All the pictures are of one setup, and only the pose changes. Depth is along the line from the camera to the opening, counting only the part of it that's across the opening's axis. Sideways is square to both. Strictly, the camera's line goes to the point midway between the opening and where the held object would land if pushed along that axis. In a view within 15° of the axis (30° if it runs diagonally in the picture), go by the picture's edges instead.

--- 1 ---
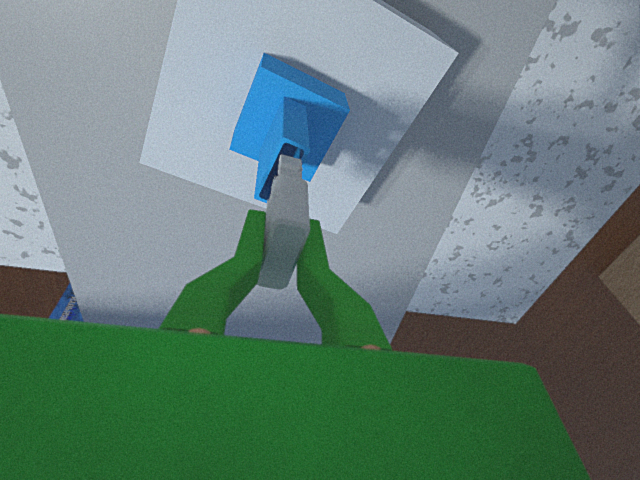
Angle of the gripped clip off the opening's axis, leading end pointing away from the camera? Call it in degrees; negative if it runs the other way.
-3

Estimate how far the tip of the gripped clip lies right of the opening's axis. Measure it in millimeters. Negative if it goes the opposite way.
+1

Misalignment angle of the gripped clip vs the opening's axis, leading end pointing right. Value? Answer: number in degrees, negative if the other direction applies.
+1

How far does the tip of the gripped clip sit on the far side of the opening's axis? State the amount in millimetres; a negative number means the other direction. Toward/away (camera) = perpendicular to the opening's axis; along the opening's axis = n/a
+2
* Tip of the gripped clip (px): (283, 182)
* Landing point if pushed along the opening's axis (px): (283, 179)
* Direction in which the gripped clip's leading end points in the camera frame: [-0.05, -0.68, 0.73]

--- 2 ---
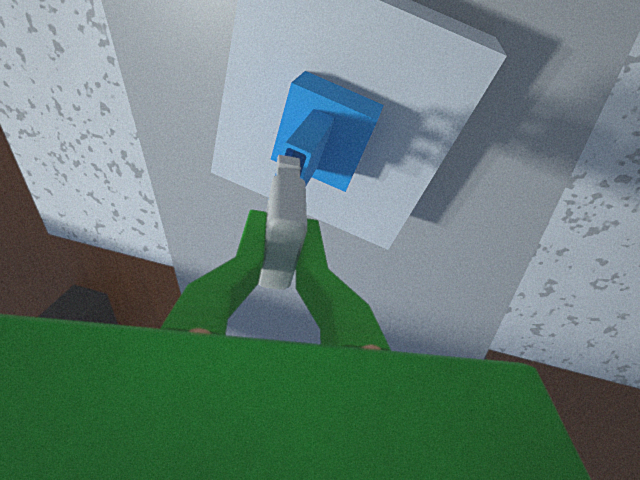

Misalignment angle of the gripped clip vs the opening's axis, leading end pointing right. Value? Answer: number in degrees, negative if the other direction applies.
-18

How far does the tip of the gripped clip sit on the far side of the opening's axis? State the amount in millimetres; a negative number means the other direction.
-4
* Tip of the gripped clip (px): (283, 182)
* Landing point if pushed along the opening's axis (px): (291, 171)
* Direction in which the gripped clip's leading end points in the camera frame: [-0.05, -0.68, 0.73]

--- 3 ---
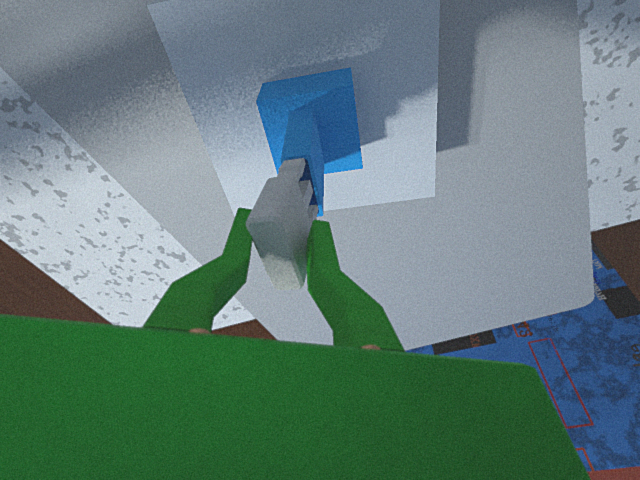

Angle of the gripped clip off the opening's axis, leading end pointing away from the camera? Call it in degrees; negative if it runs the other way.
+1

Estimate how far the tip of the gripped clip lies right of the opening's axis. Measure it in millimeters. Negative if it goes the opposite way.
-1

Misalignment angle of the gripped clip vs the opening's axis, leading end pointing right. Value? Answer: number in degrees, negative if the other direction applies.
+8

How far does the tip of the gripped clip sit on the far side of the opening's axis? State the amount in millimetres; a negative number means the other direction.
-2
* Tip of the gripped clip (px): (301, 186)
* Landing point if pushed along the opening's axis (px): (301, 184)
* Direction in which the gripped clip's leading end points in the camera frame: [0.16, -0.64, 0.75]

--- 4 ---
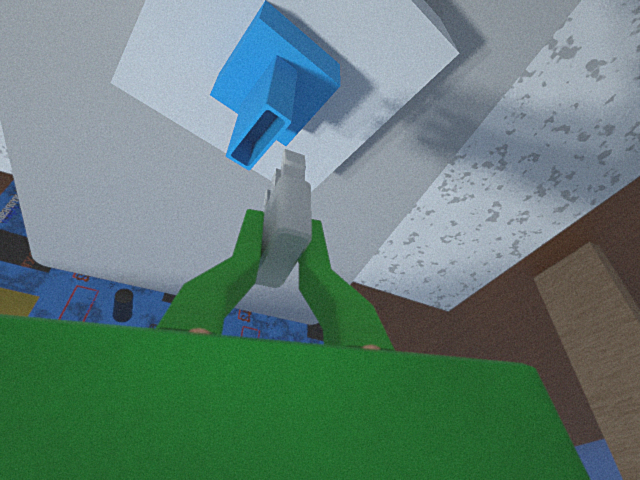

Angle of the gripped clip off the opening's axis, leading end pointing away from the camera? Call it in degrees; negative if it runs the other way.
-1

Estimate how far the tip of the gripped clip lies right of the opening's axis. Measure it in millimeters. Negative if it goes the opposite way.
+12

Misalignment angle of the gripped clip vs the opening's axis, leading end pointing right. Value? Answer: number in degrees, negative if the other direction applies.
-3

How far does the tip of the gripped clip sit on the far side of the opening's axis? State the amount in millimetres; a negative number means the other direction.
+6
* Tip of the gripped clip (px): (284, 175)
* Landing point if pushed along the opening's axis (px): (286, 159)
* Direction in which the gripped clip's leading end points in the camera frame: [-0.02, -0.76, 0.65]
